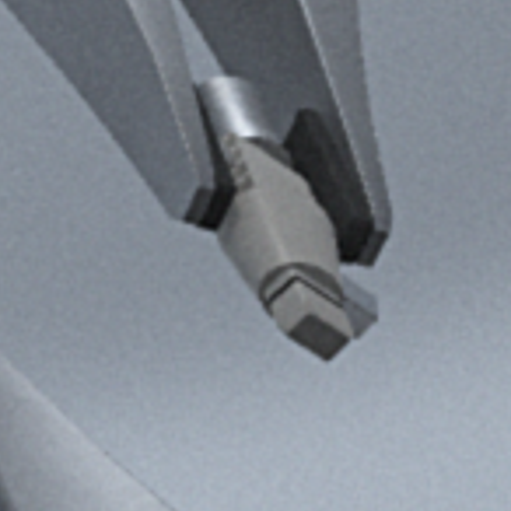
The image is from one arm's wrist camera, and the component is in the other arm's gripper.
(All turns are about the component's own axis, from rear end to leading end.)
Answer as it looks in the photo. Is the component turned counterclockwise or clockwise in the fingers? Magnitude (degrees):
20° clockwise

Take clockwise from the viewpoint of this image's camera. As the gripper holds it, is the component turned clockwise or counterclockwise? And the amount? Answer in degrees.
20° clockwise

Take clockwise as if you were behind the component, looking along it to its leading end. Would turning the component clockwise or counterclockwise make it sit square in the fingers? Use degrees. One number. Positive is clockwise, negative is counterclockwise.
20

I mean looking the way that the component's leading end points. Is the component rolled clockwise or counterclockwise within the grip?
Counterclockwise
